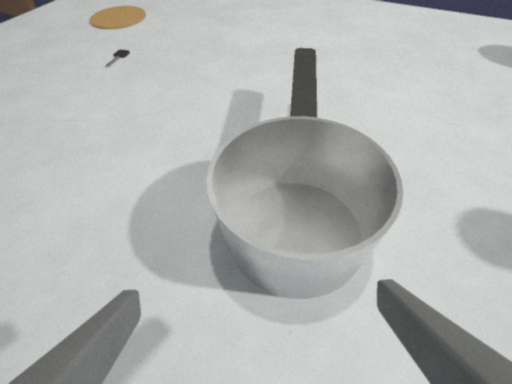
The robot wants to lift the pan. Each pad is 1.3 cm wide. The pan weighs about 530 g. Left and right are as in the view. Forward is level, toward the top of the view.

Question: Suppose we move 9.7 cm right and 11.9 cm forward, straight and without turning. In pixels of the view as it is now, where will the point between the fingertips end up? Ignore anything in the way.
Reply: (416, 107)

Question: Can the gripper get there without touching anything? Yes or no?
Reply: Yes
